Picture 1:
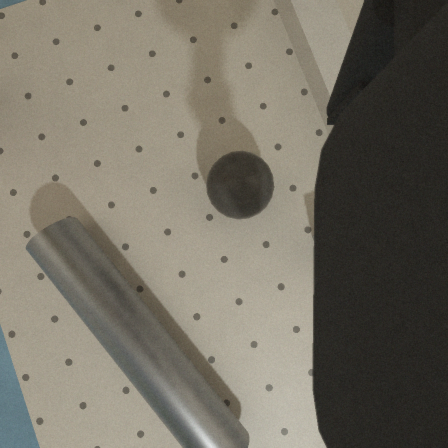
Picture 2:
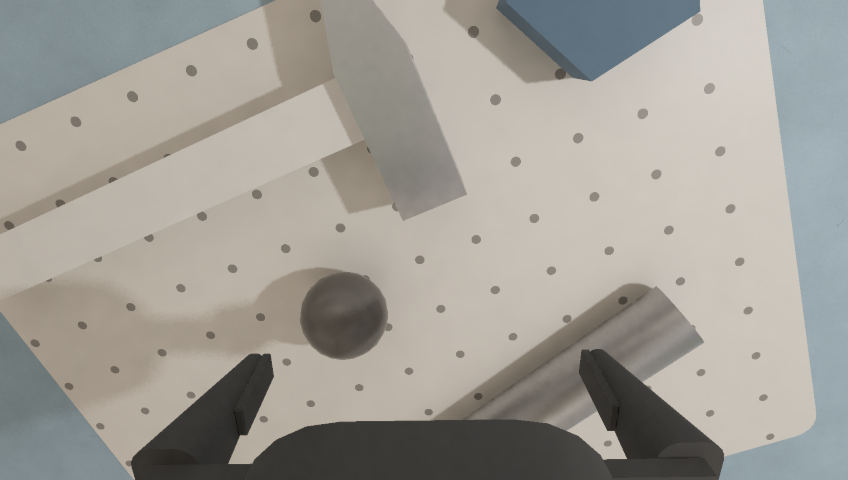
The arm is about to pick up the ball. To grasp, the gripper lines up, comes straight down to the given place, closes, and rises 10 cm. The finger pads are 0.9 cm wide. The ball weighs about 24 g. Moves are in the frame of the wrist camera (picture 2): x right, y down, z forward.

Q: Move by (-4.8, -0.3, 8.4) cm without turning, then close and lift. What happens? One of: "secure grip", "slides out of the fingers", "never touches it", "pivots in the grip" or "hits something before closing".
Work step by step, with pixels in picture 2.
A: Open fingertips: (225, 314) and (423, 312)
Their height above the table: 2.4 cm
Way in: clear.
The fingers overlap it by 1.8 cm from their tips.
Width at the pads: 4.1 cm
Once gripped, the pads press on it about 10° from head-on.
Weight: about 24 g
Center of mass: (344, 315), 0.3 cm horizontally from the middle of where it's gripped
The pads can hold that.
Answer: secure grip

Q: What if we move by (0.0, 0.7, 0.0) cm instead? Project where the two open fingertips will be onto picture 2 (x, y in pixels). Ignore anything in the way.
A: (272, 388) and (579, 384)

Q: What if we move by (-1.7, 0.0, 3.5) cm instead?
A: (255, 341) and (505, 338)

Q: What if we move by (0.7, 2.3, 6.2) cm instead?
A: (331, 382) and (549, 379)

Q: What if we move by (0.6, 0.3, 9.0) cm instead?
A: (340, 325) and (533, 322)

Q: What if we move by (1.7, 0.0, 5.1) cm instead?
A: (352, 333) and (582, 330)

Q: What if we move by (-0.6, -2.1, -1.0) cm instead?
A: (239, 301) and (568, 297)

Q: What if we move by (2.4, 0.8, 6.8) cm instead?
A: (373, 344) and (585, 342)

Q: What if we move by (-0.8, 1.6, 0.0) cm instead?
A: (245, 416) and (552, 412)
